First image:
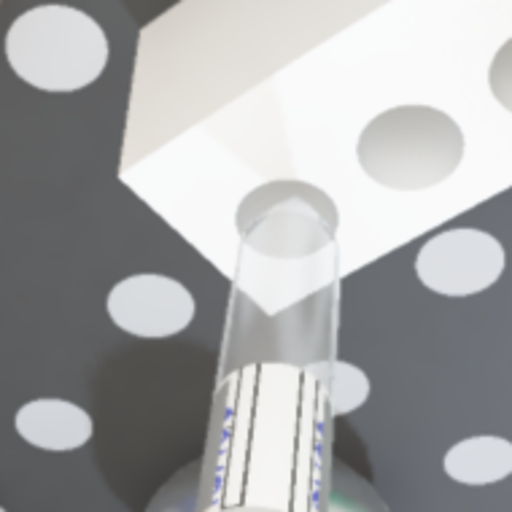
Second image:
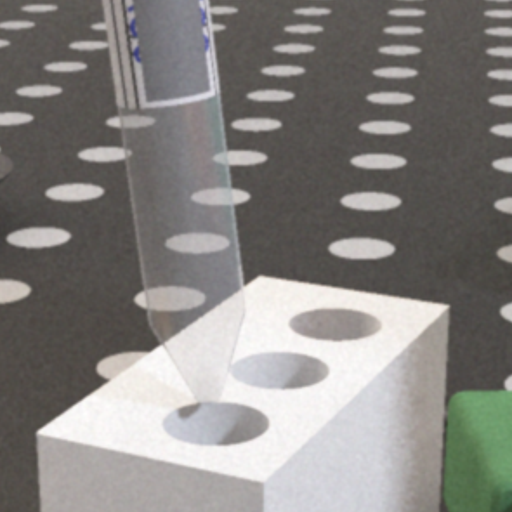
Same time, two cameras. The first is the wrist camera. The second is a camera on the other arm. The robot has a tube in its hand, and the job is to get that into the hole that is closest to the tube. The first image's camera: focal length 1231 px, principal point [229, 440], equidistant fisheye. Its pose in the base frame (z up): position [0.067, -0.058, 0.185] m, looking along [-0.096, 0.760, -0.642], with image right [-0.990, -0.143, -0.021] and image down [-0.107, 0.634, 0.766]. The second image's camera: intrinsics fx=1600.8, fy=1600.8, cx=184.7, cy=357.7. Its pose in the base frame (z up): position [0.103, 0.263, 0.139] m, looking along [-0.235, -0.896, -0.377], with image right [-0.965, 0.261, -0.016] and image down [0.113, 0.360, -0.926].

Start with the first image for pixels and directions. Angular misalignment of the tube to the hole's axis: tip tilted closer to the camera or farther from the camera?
Farther
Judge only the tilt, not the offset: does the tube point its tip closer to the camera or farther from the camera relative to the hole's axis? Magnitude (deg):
Farther, 7°
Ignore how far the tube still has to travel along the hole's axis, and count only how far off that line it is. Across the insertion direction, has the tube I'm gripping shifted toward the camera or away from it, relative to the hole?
It has shifted toward the camera.
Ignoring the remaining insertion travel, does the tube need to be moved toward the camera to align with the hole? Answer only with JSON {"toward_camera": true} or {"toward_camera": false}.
{"toward_camera": false}
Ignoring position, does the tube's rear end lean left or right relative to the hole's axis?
Left
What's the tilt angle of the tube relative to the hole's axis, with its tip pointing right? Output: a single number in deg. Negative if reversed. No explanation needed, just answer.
4
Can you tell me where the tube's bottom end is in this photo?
[294, 204]
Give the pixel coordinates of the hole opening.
[287, 220]
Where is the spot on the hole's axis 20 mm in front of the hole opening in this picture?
[288, 312]
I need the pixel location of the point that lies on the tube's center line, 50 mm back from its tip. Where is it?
[269, 438]
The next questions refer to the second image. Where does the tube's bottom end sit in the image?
[208, 399]
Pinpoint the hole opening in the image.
[215, 423]
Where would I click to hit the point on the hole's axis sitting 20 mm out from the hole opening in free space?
[214, 294]
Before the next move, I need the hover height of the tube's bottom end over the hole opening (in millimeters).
1.8 mm
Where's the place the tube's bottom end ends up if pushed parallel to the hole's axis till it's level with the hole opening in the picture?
[208, 410]
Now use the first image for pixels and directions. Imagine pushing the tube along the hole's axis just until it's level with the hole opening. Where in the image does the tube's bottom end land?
[294, 197]
